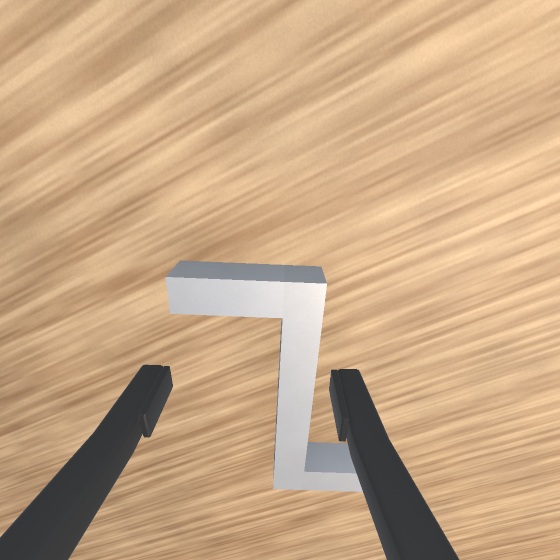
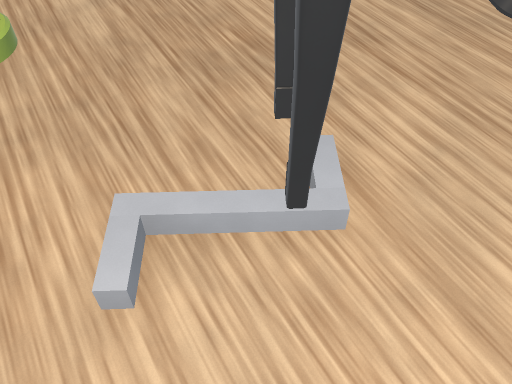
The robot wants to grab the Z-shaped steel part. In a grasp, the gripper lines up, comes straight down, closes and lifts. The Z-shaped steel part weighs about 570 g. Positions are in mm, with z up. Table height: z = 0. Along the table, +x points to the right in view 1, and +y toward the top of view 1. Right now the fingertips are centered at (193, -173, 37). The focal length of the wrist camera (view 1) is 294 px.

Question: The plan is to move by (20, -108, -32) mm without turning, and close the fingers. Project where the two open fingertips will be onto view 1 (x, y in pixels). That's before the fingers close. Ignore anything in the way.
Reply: (245, 470) and (341, 472)

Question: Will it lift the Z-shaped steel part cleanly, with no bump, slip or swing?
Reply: No.
